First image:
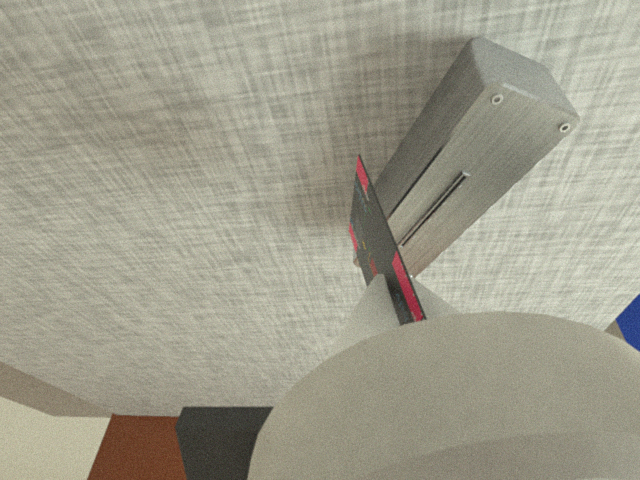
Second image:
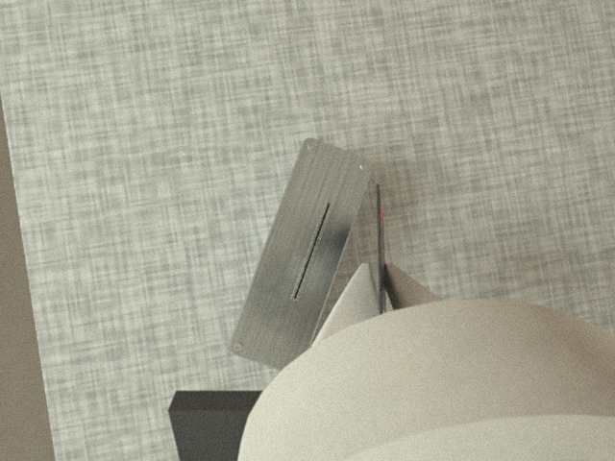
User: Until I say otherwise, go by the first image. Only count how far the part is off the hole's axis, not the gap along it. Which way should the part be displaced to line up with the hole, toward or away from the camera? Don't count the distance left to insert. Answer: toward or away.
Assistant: away
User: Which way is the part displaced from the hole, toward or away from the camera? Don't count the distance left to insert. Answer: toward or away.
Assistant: toward
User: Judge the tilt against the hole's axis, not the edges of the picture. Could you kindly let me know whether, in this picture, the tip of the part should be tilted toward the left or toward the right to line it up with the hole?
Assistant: The tip should be tilted toward the right.
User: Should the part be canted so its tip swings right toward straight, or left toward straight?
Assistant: Right
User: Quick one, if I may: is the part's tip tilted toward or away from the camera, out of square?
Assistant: Toward
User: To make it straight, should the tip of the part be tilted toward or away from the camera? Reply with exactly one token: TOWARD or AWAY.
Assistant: AWAY
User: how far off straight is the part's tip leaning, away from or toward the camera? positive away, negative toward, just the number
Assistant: -10°
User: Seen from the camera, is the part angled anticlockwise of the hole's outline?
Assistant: Yes
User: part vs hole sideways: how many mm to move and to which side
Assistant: 35 mm, right
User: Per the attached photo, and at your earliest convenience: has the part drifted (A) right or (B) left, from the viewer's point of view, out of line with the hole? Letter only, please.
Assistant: B
